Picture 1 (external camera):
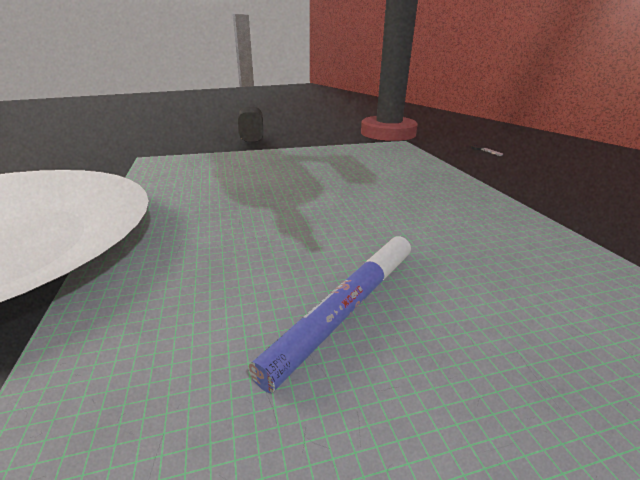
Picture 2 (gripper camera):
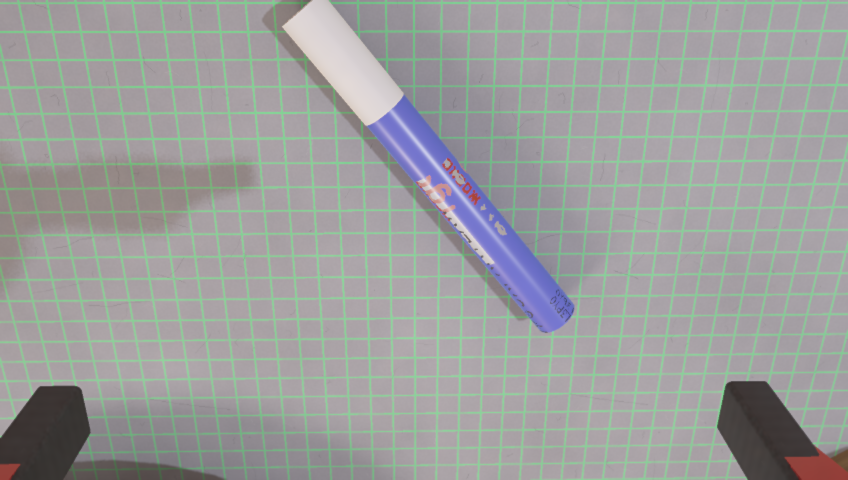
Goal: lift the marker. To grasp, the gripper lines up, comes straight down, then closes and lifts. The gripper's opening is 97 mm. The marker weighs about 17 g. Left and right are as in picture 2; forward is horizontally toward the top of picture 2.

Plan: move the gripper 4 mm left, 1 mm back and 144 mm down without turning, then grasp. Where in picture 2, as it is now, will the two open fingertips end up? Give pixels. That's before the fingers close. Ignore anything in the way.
(243, 138) and (541, 138)

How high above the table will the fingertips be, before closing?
12 mm

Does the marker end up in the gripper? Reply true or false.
false

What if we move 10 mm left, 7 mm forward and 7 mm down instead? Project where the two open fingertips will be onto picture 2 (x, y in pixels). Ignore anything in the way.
(33, 348) and (650, 345)

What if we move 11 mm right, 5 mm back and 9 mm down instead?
(184, 399) and (761, 395)

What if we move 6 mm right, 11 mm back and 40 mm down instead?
(201, 331) and (668, 329)
